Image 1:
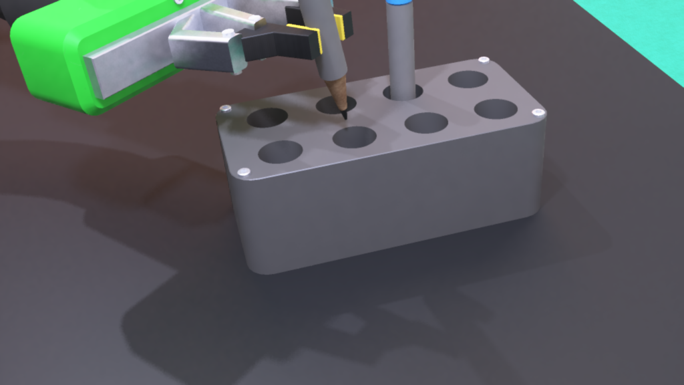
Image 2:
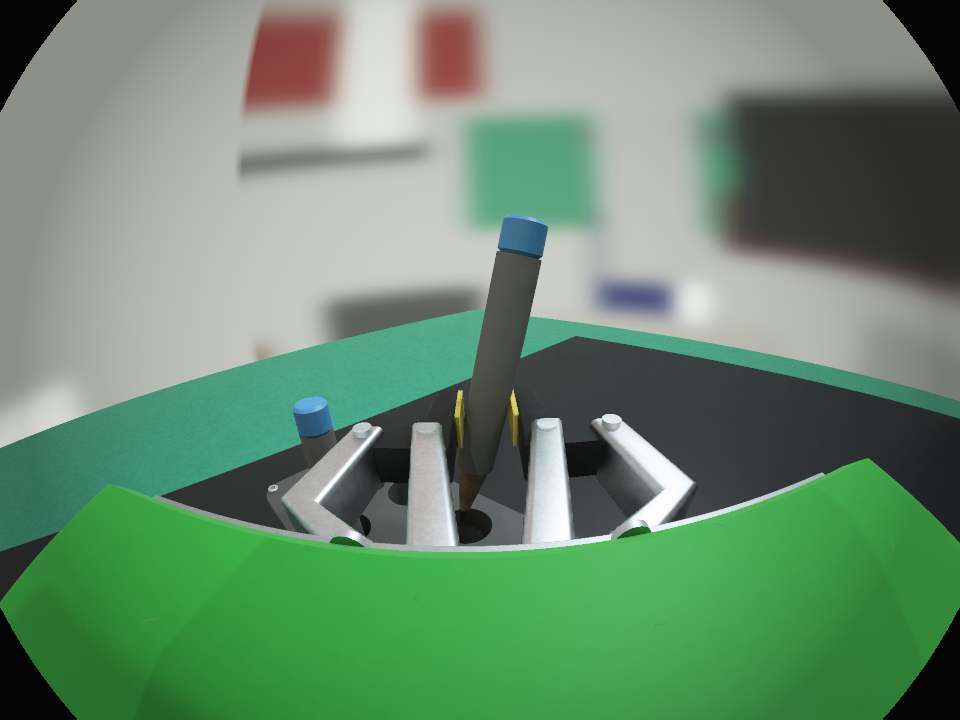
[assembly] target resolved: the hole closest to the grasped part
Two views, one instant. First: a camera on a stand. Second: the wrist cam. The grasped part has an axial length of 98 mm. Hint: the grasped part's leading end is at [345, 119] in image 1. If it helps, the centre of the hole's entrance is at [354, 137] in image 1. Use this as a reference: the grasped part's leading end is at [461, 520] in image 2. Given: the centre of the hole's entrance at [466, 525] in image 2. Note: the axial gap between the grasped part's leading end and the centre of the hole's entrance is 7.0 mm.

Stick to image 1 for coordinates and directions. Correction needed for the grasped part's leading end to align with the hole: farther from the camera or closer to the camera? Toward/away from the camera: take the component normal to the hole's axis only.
closer
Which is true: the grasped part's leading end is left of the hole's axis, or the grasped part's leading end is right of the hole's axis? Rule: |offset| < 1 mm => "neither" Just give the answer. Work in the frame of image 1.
left
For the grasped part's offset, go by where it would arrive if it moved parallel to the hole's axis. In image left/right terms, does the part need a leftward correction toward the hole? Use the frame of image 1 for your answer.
No
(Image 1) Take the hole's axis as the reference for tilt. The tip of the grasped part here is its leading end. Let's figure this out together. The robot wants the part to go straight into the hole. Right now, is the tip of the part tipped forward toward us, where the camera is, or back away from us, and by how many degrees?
Back away from us, 10.7 degrees.
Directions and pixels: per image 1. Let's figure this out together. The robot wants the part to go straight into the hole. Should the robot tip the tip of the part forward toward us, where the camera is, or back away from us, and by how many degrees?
Forward toward us, 10.7 degrees.
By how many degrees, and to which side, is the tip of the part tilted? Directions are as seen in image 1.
7.7° to the right
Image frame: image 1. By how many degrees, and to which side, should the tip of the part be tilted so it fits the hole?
7.7° to the left
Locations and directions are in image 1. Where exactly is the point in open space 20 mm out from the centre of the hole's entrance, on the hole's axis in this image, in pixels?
[351, 95]
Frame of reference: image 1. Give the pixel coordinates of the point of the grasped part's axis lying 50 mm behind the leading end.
[319, 20]
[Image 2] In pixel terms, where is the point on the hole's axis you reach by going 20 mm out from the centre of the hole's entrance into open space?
[462, 484]
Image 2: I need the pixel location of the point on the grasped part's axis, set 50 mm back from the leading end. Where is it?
[490, 391]
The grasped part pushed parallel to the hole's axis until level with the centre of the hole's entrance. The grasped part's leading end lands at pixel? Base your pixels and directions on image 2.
[463, 534]
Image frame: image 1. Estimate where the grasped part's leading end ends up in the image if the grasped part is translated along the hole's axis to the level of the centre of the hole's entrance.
[347, 133]
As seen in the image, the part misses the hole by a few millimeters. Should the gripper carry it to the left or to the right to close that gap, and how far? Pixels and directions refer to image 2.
To the right, 2 mm
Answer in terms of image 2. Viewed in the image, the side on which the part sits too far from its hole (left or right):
Left
